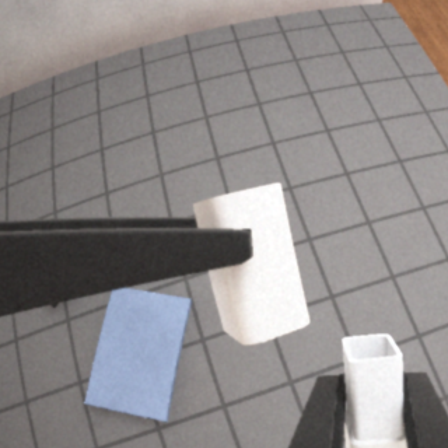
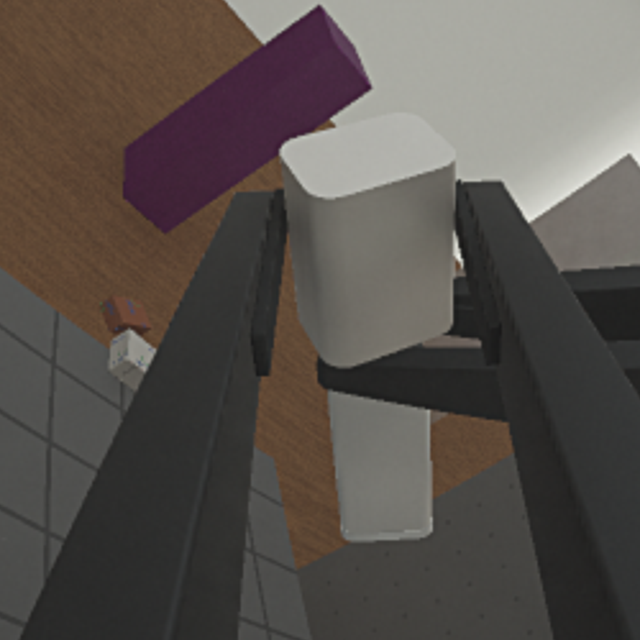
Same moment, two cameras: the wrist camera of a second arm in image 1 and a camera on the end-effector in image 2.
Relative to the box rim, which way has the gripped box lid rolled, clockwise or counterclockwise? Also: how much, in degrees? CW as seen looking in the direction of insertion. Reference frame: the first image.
counterclockwise, 23 deg
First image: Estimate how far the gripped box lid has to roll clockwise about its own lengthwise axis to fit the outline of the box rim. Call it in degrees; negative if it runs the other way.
23
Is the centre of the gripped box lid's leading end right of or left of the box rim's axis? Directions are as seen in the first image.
left
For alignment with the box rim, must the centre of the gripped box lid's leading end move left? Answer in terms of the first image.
no
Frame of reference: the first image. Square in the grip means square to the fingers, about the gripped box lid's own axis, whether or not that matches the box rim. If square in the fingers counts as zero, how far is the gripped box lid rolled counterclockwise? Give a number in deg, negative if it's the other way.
23
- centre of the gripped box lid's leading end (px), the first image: (264, 326)
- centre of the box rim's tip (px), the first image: (370, 347)
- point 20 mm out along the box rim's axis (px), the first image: (367, 271)
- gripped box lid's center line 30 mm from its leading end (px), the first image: (237, 209)
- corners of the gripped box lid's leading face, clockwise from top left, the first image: (220, 328), (279, 309), (315, 323), (246, 348)
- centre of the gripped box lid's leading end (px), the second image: (375, 319)
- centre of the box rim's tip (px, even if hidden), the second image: (372, 276)
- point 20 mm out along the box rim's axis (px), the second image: (367, 188)
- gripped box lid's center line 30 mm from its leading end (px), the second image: (368, 174)
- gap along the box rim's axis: 7.9 mm
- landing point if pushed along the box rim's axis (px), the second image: (377, 355)
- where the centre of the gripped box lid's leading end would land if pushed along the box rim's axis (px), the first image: (268, 356)
